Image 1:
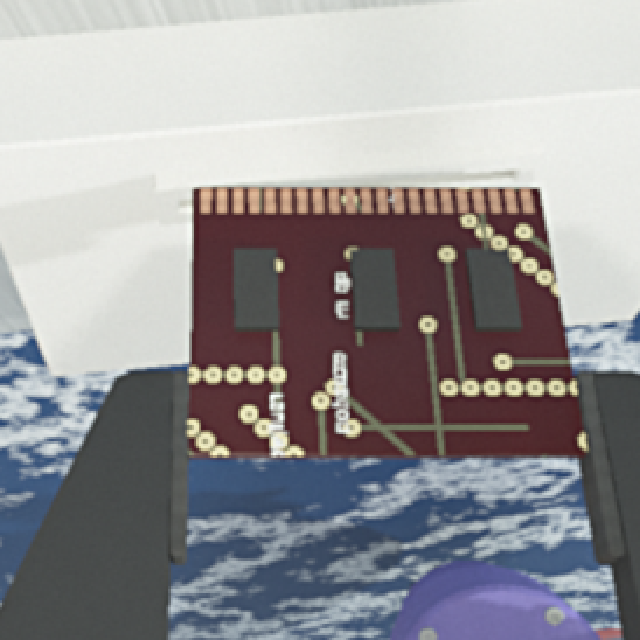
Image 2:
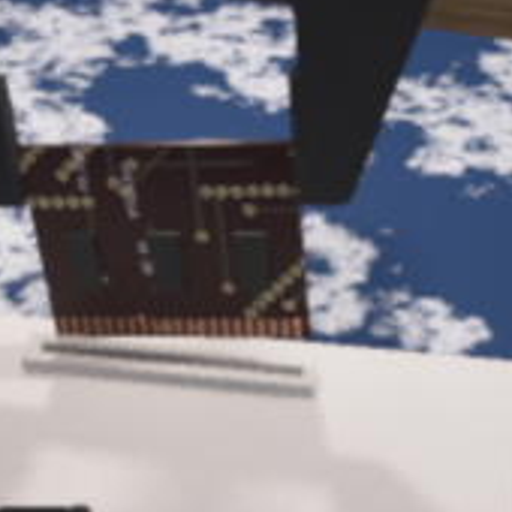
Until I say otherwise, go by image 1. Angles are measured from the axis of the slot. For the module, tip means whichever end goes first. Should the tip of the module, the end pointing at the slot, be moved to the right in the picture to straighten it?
No

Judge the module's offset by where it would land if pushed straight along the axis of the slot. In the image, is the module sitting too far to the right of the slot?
Yes

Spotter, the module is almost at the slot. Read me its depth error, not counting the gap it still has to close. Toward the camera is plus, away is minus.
+2.9 mm

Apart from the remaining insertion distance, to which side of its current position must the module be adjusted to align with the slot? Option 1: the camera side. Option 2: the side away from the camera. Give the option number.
2
